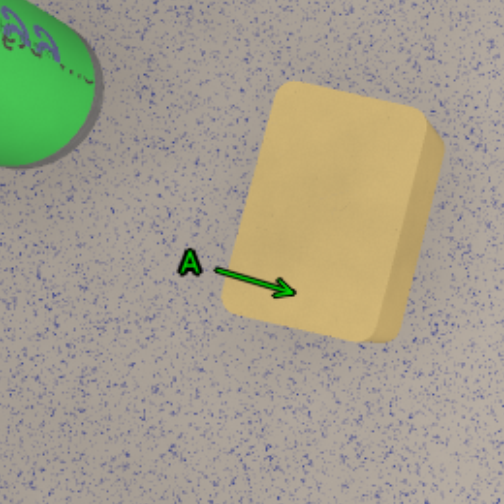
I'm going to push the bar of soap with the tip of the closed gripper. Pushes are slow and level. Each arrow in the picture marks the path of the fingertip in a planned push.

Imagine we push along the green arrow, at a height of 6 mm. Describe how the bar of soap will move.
It slides, and turns counterclockwise by about 20° (seen from above).
